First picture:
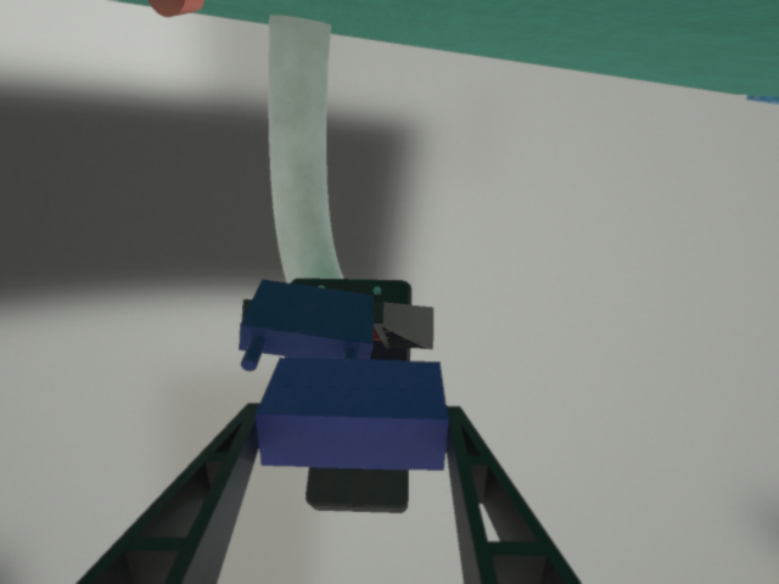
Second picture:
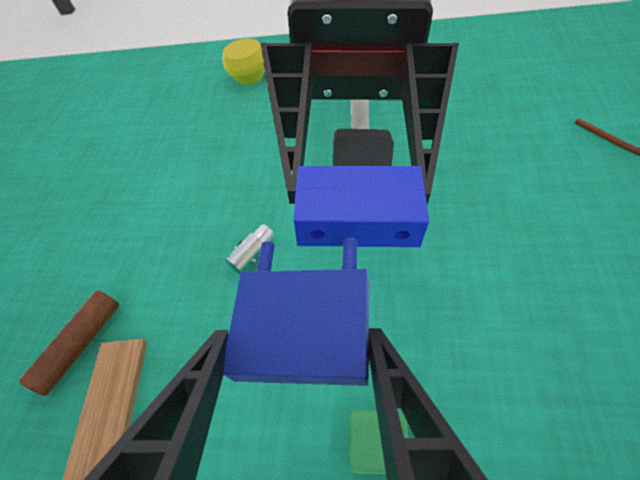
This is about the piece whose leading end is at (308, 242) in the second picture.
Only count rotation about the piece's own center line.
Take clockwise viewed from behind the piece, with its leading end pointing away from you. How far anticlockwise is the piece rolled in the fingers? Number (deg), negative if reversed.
10

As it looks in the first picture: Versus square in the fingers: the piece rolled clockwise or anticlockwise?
clockwise
